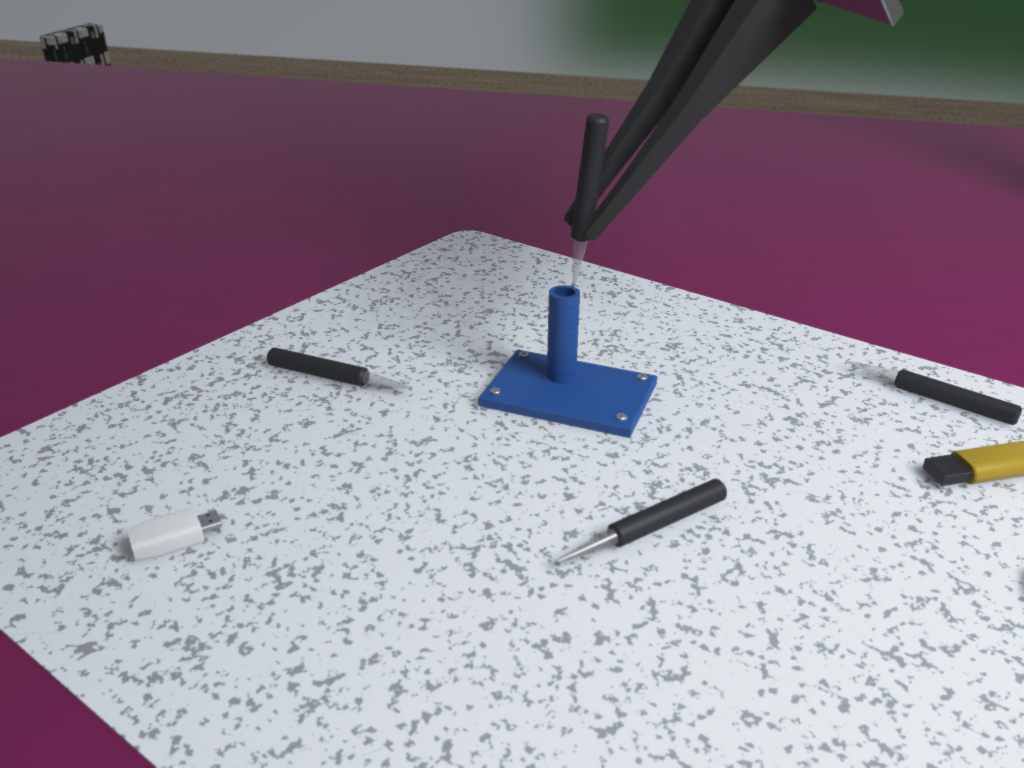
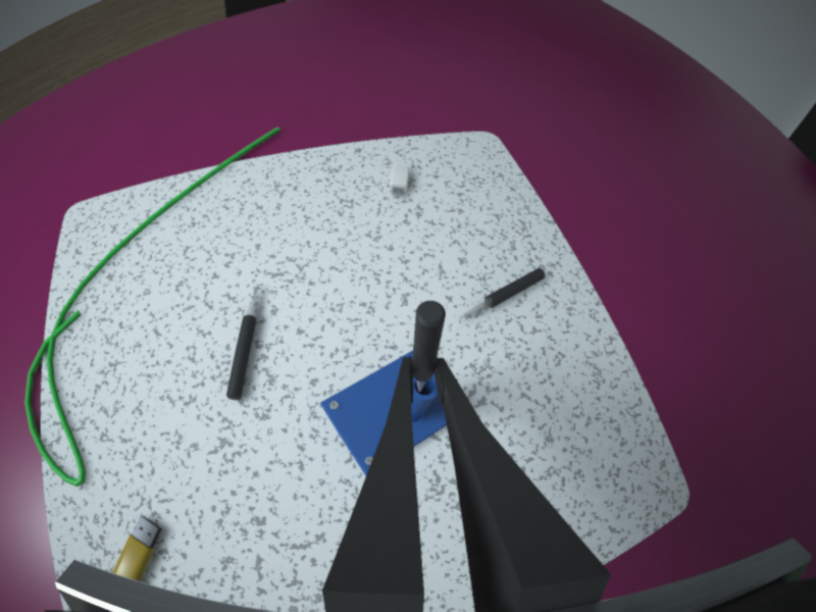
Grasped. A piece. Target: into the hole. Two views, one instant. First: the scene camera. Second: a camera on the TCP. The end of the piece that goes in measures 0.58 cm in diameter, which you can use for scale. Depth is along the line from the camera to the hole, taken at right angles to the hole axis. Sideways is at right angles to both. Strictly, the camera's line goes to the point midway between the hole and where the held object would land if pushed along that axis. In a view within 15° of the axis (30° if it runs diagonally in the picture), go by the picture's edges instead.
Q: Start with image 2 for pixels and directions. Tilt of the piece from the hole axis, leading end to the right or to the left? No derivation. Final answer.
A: right
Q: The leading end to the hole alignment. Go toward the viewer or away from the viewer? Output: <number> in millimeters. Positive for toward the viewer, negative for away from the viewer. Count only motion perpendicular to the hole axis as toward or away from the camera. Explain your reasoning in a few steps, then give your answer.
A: Image 2: leading end at (419,390), hole at (424,385)
Image 1: leading end at (573,288), hole at (564,291)
Let g be the gap along the axis, d the offset away from image 2's camera, and s the offset to the right in image 2
s ≈ -0.9 mm
In image 2 it looks -2.7 mm out along the axis: 0.37 g + 0.93 d + 0.01 s = -2.7
In image 1 it looks 1.4 mm out along the axis: 0.91 g - 0.09 d + 0.41 s = 1.4
Solving: g = 1.6 mm, d = -3.5 mm
Final answer: -3.5
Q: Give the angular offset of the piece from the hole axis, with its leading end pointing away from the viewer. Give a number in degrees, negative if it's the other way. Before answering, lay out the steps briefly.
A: If it were straight, the piece would be seen about 21° from end-on
It's seen about 18° from end-on
Its back end leans 21 - 18 = 3° toward the viewer, so its leading end points away from the viewer
Final answer: 3
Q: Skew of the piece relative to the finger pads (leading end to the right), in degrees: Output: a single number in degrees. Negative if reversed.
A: 0
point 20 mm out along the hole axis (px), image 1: (566,245)
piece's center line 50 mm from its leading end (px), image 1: (590,172)
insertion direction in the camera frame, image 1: [0.00, 0.86, 0.51]
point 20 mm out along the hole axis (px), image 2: (433,369)
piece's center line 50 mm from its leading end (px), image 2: (426,343)
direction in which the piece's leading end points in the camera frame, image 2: [-0.02, 0.48, 0.88]
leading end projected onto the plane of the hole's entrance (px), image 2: (419,391)
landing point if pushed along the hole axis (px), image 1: (573,292)
